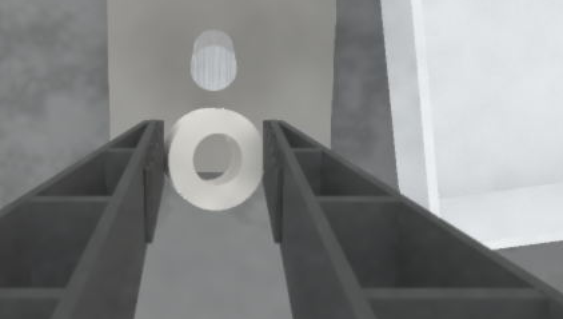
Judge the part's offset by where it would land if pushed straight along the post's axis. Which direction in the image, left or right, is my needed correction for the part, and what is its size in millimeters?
Right, 1 mm
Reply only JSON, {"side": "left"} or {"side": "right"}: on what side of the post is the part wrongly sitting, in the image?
{"side": "left"}
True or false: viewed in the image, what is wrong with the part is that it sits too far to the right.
False
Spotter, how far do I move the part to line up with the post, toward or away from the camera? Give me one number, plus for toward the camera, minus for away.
+22 mm
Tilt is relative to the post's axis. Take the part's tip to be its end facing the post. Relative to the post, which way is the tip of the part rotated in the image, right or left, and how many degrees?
Left, 13.9 degrees
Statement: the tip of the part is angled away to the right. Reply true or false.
false
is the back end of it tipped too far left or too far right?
right
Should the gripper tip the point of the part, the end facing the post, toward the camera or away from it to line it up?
Toward the camera
